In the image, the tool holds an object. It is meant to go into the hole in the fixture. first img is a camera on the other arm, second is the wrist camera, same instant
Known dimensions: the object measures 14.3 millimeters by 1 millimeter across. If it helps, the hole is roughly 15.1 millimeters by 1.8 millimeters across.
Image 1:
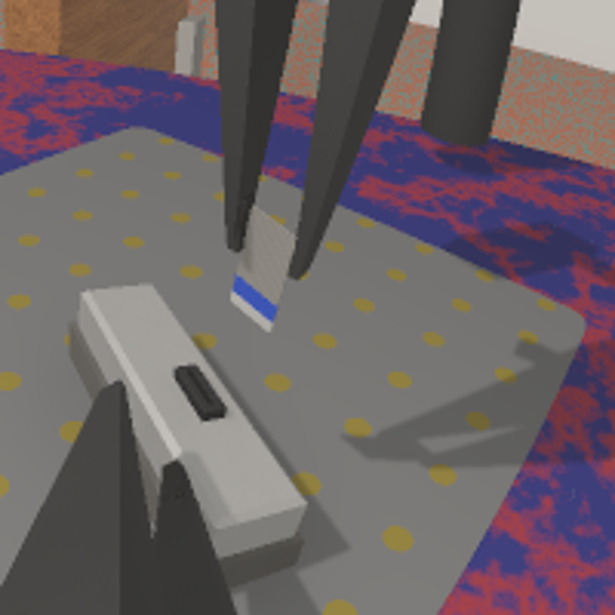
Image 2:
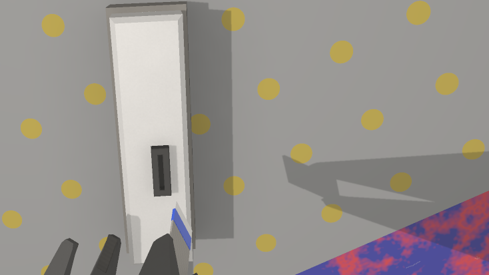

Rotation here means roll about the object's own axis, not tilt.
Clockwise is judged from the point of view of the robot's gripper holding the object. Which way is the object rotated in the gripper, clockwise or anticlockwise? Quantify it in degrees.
Clockwise, 10 degrees

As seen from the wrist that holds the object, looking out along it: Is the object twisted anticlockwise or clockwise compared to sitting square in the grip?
Clockwise

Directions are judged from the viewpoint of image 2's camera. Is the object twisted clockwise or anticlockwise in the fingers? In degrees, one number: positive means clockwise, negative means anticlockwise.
10
